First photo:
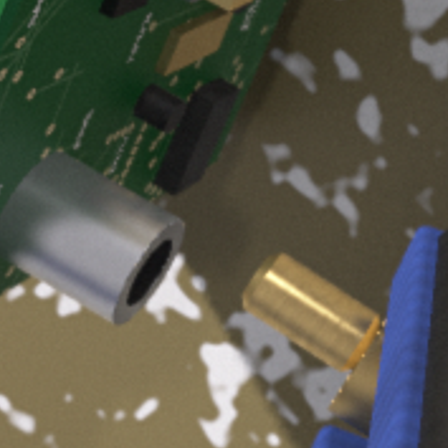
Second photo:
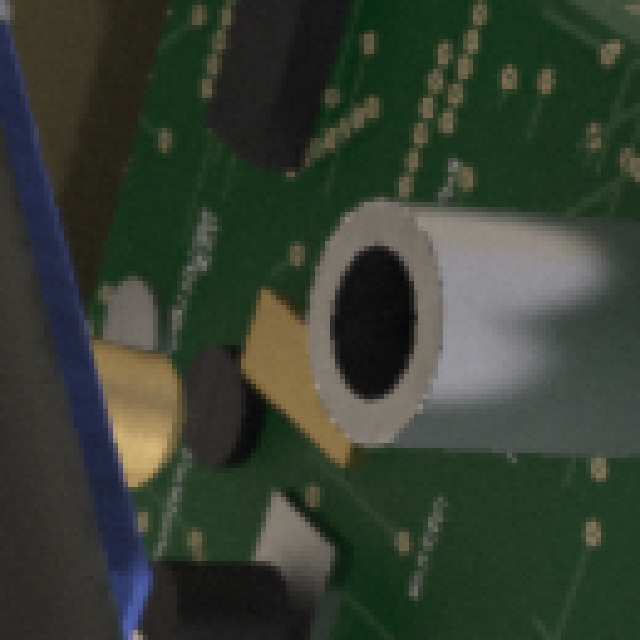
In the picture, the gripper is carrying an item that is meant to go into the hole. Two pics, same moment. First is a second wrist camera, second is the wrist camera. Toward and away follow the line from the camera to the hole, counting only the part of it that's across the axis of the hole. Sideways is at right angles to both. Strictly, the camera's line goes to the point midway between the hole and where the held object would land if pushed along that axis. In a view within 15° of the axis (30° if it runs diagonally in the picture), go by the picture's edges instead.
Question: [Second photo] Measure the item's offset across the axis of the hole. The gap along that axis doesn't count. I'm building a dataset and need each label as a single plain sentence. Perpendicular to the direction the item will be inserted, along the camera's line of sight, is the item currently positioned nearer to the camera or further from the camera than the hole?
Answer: It is positioned further from the camera.
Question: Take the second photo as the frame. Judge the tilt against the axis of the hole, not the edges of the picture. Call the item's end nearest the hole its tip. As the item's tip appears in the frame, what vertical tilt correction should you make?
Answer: Tip tilted up
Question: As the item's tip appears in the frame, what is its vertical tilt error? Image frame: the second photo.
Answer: Tip tilted down
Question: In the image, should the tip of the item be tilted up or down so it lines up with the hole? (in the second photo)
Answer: up
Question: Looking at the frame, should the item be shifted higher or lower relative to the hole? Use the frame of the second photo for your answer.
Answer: Higher
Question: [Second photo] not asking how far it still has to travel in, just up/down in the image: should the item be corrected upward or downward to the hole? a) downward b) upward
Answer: b
